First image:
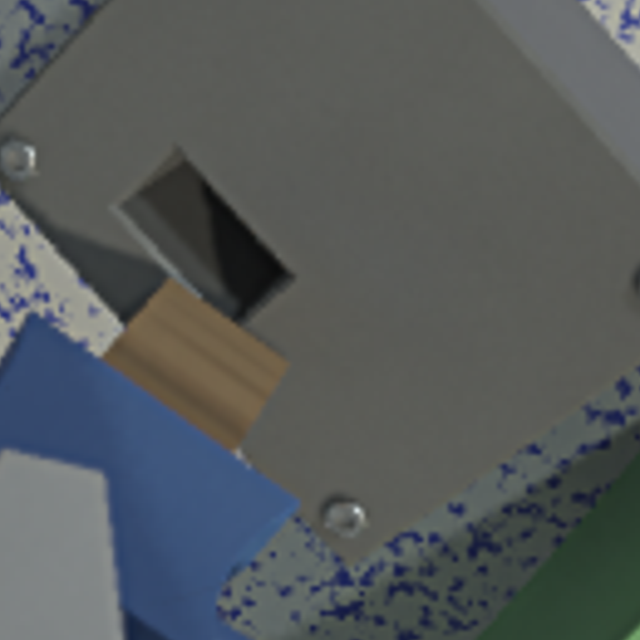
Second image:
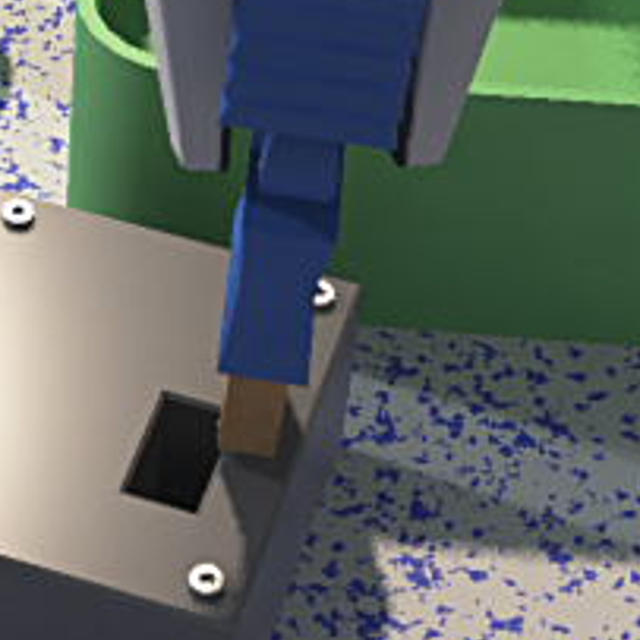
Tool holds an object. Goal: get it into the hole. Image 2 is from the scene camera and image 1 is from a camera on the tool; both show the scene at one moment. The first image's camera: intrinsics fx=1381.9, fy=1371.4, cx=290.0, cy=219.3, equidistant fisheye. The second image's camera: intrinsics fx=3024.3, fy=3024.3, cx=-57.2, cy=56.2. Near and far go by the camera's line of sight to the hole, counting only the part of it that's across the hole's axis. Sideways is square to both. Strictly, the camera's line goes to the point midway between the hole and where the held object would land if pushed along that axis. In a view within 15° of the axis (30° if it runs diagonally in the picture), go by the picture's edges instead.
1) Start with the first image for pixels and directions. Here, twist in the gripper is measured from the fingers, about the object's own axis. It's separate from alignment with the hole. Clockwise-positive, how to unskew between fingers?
-15.1°
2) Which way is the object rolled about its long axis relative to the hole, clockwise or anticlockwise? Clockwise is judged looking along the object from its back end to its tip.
Anticlockwise
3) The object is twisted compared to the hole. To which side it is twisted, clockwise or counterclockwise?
Counterclockwise
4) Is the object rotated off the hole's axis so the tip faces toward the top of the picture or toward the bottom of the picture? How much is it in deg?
4.1° up
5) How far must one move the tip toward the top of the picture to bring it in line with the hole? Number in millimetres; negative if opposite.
9.1
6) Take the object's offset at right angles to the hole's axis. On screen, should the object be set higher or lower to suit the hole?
higher
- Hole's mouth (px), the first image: [200, 241]
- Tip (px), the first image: [214, 343]
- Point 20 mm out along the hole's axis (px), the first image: [122, 308]
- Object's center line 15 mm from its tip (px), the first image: [163, 410]
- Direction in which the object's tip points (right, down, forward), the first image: [0.29, -0.38, 0.88]
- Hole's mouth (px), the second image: [180, 451]
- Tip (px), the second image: [249, 413]
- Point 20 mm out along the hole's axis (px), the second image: [189, 352]
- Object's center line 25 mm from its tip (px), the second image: [273, 280]
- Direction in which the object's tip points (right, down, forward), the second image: [-0.07, 0.77, 0.63]
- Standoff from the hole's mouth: 0.8 mm
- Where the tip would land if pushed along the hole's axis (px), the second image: [248, 417]
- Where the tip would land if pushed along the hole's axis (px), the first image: [216, 340]
